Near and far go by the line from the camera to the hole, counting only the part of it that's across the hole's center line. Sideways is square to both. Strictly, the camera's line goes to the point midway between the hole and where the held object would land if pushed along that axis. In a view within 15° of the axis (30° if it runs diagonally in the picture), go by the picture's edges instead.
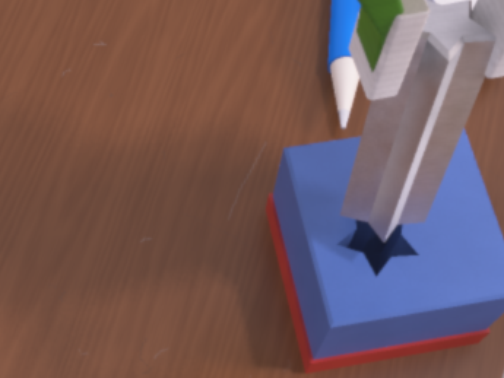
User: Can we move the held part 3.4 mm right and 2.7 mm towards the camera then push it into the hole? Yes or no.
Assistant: No. Tilt the held part's rear end 5.7° right and 12.0° towards the camera, pivoting on its leading end. Twist it 2.5° clockwise, as seen from its rear end. Then make that move, and push it straight in.
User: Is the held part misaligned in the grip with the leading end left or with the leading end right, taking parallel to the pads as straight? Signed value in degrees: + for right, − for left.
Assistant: -3.6
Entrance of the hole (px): x=378, y=237
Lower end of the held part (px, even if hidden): x=380, y=210
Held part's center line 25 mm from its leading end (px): x=399, y=155
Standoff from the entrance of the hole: 11.6 mm
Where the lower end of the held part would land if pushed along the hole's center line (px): x=372, y=227
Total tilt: 13.3°
